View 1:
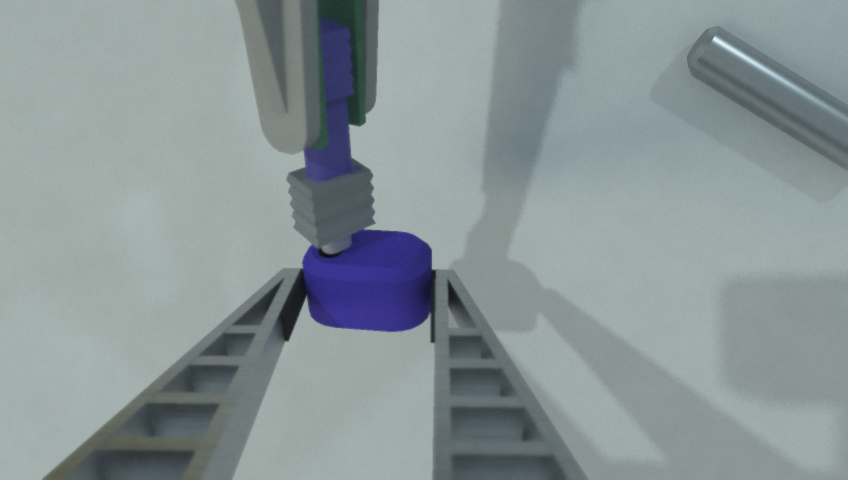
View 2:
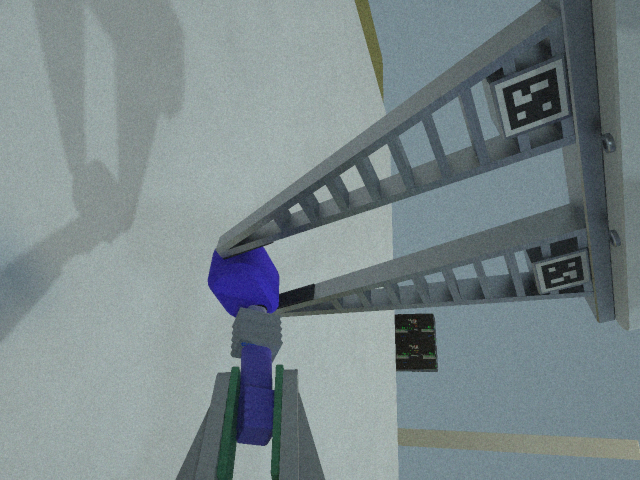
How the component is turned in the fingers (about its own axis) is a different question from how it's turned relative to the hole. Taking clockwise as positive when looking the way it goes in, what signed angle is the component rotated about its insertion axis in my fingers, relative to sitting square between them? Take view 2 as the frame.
24°

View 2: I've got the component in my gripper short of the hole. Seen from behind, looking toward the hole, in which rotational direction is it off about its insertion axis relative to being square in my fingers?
Clockwise

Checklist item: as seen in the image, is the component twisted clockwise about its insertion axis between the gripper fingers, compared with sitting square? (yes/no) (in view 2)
Yes

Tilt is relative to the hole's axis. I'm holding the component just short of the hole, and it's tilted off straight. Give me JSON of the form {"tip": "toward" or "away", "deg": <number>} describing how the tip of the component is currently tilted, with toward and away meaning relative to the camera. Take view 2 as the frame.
{"tip": "away", "deg": 4}

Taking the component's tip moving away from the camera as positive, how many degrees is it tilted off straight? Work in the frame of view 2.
4°

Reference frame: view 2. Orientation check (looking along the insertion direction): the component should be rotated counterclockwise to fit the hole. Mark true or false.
True

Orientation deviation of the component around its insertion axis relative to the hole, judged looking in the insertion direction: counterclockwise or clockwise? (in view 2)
clockwise

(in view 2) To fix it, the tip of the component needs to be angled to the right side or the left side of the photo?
It needs to be angled to the right side.

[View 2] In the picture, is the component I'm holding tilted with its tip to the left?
Yes

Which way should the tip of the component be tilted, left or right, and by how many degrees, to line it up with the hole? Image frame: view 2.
Right, 3 degrees

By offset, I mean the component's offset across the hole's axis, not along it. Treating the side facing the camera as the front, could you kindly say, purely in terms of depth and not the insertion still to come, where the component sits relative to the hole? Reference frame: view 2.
In front of it
